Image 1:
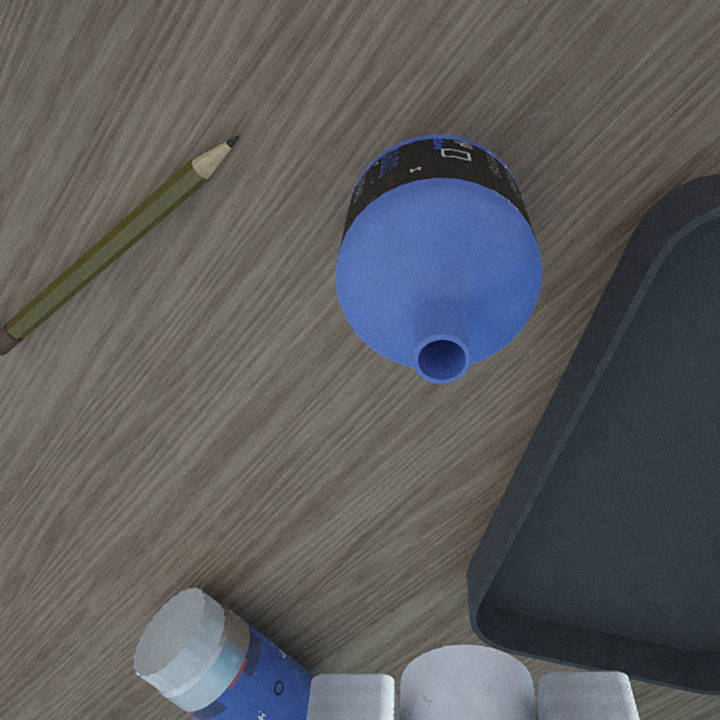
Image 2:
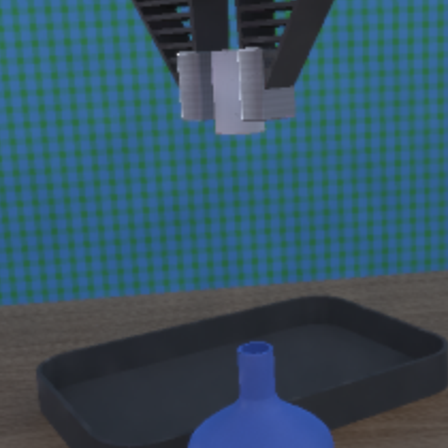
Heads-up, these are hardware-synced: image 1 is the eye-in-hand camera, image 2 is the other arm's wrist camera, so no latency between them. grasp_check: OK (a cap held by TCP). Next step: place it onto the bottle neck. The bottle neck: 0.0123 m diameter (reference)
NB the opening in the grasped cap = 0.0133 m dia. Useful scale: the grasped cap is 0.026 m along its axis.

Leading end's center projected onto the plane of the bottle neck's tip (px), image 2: (252,348)
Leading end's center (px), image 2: (240,132)

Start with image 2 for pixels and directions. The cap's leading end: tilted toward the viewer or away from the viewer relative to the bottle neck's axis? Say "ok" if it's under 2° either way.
ok
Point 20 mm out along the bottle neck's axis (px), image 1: (445,418)
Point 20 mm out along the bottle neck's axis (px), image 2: (252,292)
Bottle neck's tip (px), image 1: (441,360)
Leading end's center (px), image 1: (465,683)
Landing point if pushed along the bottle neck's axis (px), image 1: (445,357)
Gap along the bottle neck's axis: 74.4 mm
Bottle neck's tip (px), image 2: (255,348)
